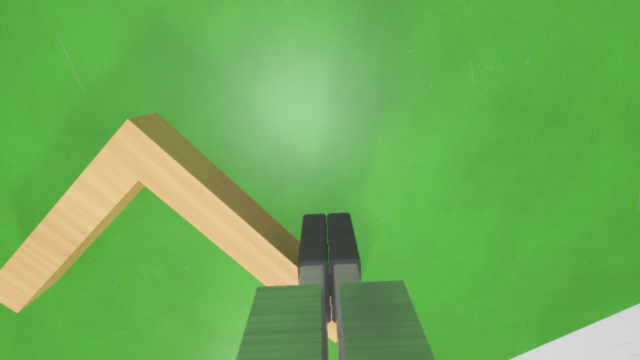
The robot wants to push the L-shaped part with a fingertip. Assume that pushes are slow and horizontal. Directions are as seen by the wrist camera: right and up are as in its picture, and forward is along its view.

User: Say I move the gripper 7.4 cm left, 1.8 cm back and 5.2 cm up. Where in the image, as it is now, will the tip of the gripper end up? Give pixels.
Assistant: (139, 114)

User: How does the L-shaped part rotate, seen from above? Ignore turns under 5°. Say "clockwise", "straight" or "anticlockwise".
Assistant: straight
